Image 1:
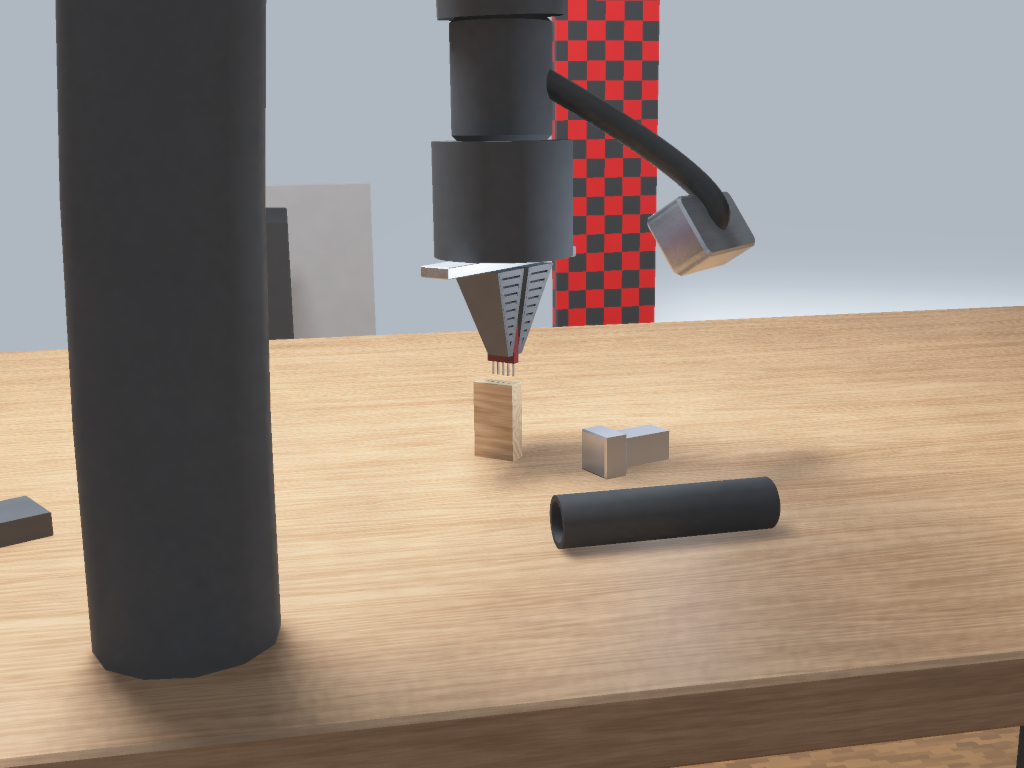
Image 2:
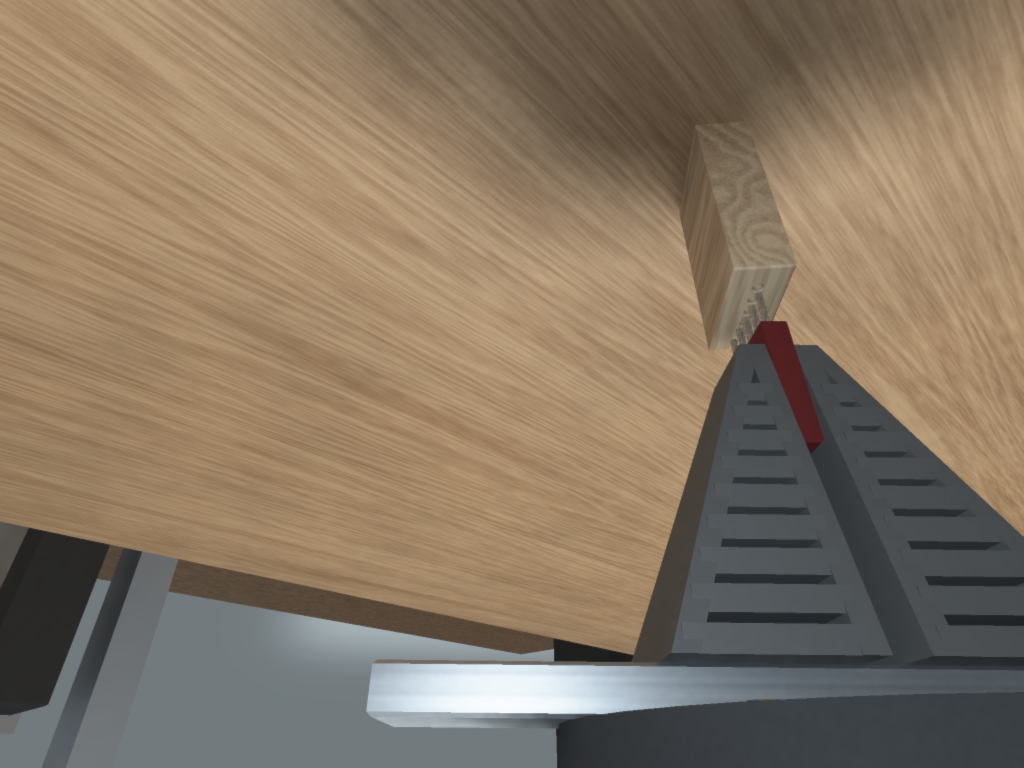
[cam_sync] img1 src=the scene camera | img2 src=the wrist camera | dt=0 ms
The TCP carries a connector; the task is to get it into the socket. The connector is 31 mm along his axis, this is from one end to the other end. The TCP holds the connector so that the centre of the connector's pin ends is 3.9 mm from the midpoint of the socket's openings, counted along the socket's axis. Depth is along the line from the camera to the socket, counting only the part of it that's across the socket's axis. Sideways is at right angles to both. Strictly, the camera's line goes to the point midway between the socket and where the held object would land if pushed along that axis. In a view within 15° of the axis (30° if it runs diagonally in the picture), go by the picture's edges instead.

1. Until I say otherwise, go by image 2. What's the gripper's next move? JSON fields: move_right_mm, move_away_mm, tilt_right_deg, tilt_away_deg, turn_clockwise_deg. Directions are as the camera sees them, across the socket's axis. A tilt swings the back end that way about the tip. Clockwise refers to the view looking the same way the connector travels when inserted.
{"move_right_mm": 1.0, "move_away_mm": 3.3, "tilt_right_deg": 0, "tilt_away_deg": 0, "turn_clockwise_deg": -6}
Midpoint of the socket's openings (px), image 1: (497, 381)
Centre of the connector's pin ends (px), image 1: (503, 375)
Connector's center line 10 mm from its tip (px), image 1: (502, 357)
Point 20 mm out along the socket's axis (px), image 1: (496, 347)
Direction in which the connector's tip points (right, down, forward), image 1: [0.02, 0.97, 0.22]
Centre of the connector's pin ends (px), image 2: (745, 318)
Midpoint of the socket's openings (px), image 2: (749, 312)
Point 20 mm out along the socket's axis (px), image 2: (772, 397)
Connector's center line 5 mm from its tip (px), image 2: (750, 339)
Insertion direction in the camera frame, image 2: [0.01, -0.84, 0.55]
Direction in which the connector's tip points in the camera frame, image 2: [0.00, -0.84, 0.54]
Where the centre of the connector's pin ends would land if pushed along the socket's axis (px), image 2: (741, 303)
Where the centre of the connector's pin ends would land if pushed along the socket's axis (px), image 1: (503, 381)
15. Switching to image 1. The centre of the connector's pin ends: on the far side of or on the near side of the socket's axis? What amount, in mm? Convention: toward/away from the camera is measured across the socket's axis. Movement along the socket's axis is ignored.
0.5 mm to the far side
